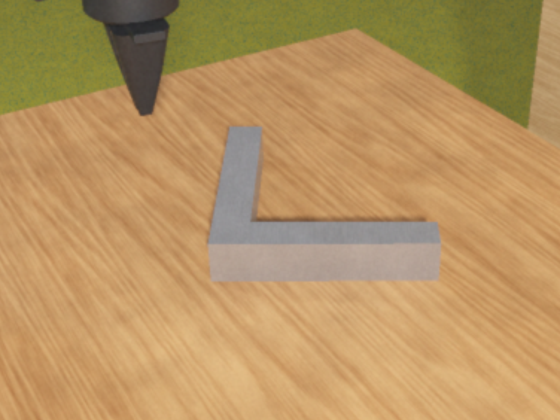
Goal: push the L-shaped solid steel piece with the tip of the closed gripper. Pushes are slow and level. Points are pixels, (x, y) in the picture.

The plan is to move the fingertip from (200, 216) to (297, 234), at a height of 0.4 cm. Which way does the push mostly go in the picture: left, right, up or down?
right

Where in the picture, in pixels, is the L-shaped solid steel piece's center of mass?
(282, 219)

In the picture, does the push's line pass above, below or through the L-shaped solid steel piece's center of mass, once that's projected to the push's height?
Through it

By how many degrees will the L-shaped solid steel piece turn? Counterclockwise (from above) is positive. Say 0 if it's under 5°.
0
